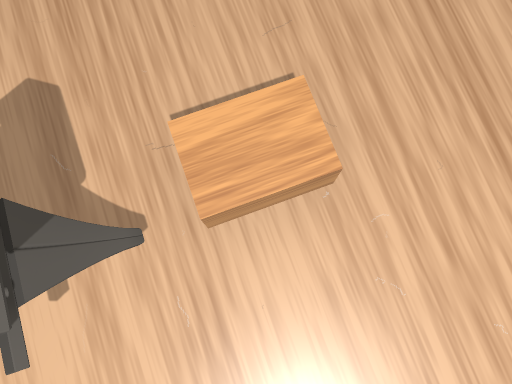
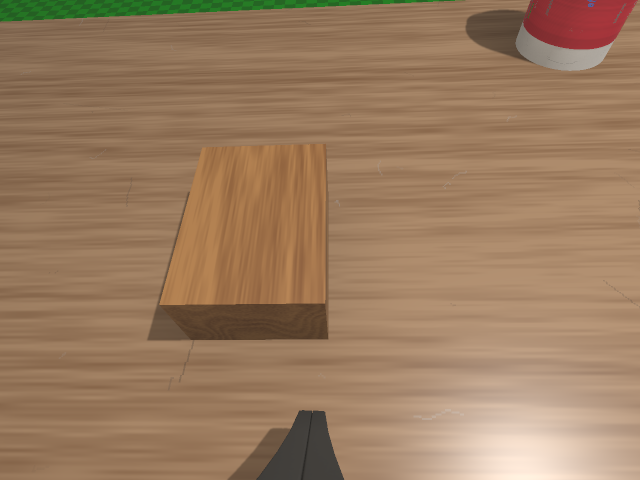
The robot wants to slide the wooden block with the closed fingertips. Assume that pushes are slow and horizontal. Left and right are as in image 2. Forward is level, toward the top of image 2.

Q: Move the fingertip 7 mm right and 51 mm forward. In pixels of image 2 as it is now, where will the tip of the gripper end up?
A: (332, 278)

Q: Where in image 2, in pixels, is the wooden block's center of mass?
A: (261, 237)

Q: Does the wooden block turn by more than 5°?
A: Yes
